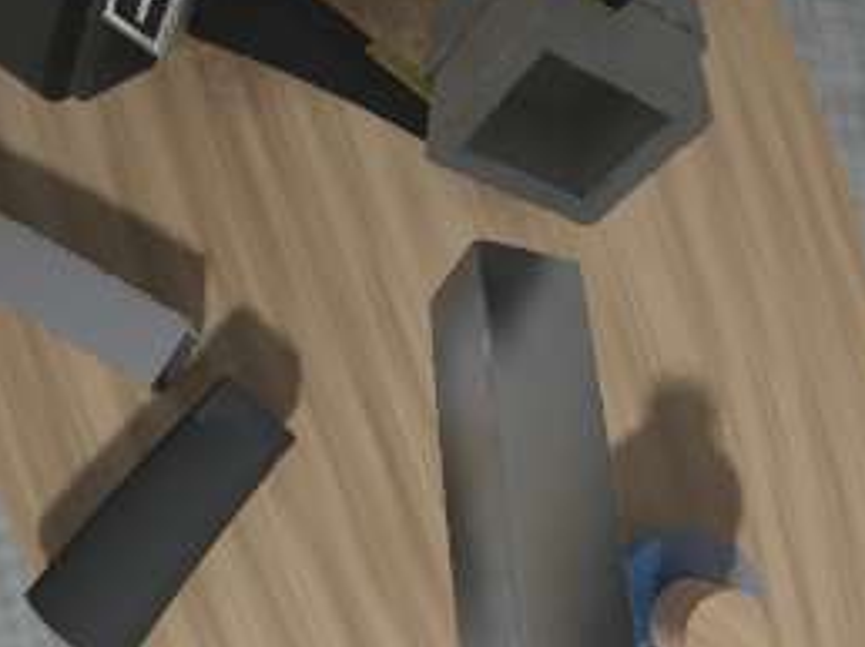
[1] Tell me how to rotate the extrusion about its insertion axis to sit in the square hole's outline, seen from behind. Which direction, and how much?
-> Clockwise, 4 degrees

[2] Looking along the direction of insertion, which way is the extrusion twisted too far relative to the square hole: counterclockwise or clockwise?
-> counterclockwise

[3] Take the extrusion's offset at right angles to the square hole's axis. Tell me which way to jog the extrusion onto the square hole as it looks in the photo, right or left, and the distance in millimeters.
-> Right, 9.4 millimeters

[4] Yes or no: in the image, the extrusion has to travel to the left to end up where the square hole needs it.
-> No

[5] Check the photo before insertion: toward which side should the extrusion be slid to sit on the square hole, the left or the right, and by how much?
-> The right, 9.4 mm

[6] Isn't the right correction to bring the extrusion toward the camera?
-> Yes

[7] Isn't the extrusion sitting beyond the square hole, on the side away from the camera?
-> Yes

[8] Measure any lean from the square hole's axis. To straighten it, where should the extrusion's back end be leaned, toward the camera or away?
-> It should be leaned toward the camera.

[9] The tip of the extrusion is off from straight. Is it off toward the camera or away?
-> toward

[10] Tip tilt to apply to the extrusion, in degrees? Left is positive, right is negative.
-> -6°

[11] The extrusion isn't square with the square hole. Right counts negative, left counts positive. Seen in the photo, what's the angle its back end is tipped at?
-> -6°

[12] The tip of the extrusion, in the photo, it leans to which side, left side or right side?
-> left
